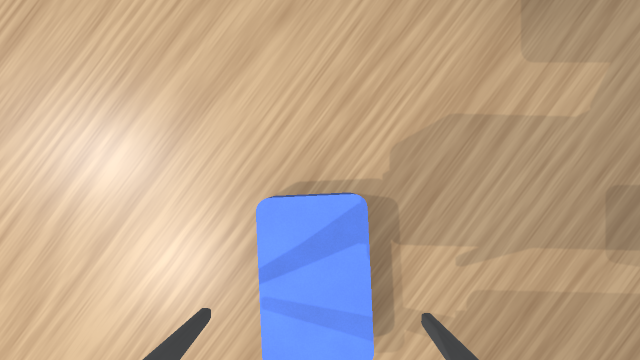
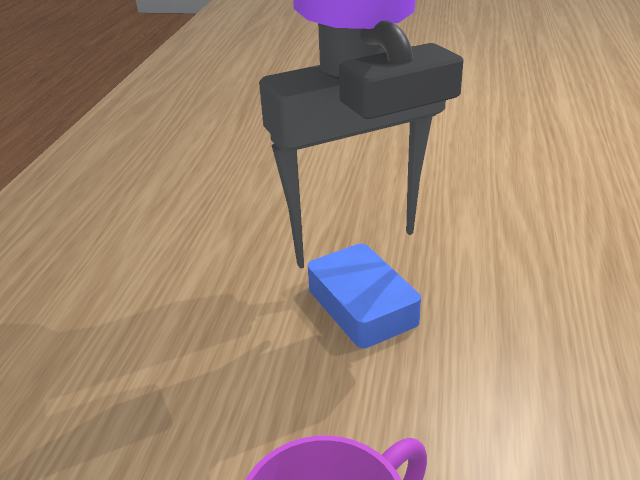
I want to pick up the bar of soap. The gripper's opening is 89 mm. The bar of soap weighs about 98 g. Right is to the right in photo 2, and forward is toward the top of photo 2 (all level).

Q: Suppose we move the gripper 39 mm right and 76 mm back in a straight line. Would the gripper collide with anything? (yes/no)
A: no
